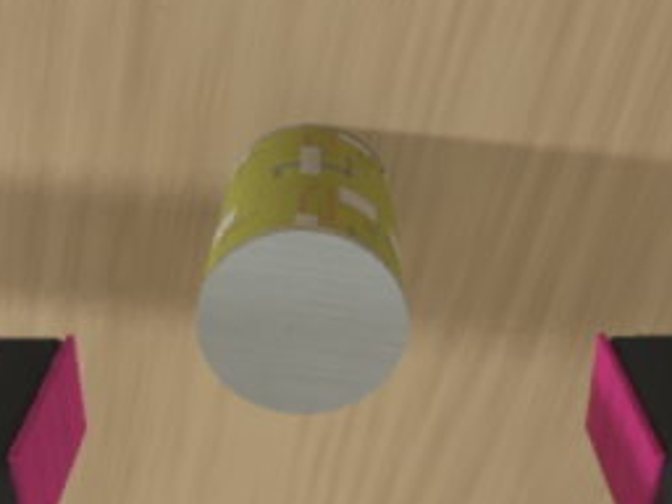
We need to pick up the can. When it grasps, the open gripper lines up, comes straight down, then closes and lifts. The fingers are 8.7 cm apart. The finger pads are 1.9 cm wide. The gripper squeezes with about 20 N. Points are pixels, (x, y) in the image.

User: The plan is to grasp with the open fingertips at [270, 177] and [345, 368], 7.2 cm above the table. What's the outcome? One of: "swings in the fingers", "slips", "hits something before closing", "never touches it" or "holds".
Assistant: holds
